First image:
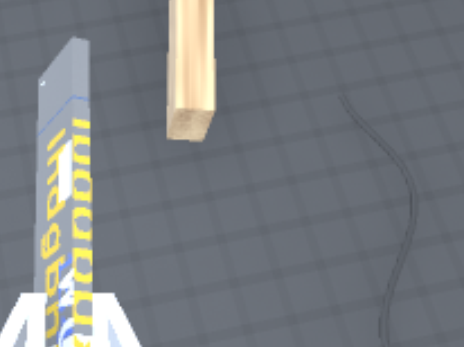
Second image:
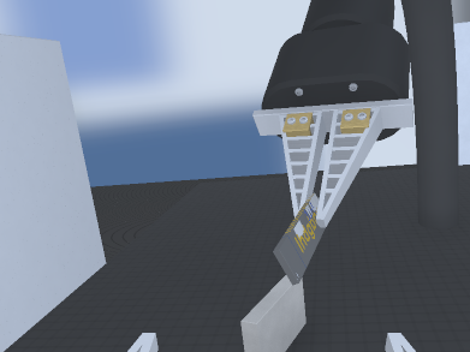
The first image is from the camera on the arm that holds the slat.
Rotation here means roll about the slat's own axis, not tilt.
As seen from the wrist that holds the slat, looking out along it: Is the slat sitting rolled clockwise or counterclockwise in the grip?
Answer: clockwise

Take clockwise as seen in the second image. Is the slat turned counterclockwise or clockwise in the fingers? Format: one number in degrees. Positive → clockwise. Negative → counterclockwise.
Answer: -23

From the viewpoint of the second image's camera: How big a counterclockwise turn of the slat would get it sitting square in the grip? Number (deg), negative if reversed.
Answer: -23

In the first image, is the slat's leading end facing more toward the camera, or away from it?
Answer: away

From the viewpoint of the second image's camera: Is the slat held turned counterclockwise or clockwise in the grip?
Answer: counterclockwise
